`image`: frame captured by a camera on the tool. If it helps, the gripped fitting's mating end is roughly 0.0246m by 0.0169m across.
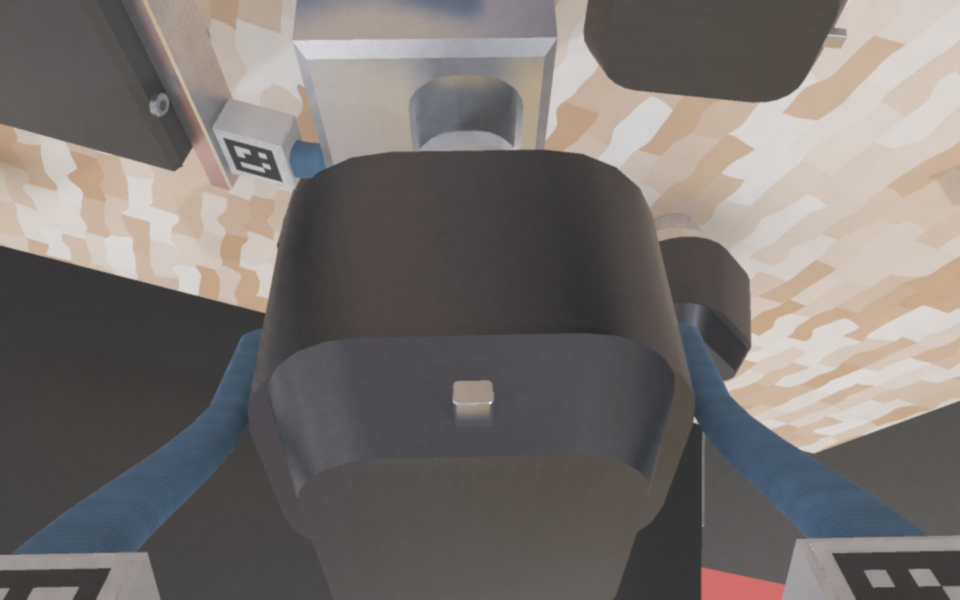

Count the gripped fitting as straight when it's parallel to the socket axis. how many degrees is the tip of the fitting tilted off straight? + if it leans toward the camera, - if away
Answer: -13°
